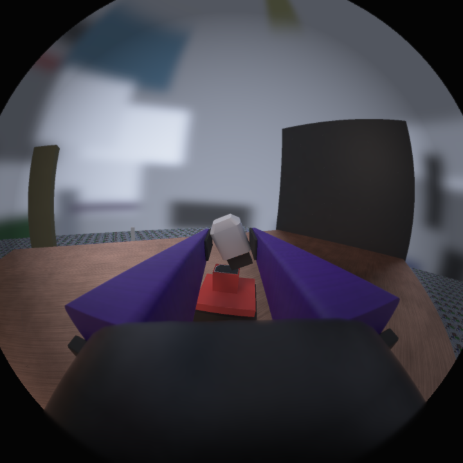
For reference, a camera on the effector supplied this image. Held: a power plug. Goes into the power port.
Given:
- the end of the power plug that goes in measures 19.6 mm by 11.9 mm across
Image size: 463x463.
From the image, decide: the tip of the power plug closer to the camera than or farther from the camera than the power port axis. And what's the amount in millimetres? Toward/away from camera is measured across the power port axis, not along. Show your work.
Tip at (241, 263), power port at (226, 269)
Gap along the axis ≈ 4.6 mm
Pushed straight in, it lands at (241, 267)
Its miss has a component of 2.5 px farther from the camera
Scale that way ≈ 0.58 px/mm
Offset = 2.5 / 0.58 = 4.3 mm
Answer: 4.3 mm farther

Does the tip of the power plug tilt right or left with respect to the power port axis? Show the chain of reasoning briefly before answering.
Tip at (241, 263)
30 mm back along its center line: (229, 235)
If it were straight, that would be at (245, 232)
The difference has a component of 15.3 px left
At about 1.21 px/mm, that's 15.3 / 1.21 = 12.6 mm
Its tail end leans asin(12.6 / 30) = 25° that way, so its tip points right
Answer: Right

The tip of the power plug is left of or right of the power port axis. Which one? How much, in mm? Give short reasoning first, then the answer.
Tip at (241, 263), power port at (226, 269)
Gap along the axis ≈ 4.6 mm
Pushed straight in, it lands at (241, 267)
Its miss has a component of 14.4 px right
Scale that way ≈ 1.1 px/mm
Offset = 14.4 / 1.1 = 13.1 mm
Answer: 13.1 mm right

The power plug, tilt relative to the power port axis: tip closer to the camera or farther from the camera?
Farther

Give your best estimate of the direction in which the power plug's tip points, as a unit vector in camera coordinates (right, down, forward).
[0.37, 0.85, 0.37]

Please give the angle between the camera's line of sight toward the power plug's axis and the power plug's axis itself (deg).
56
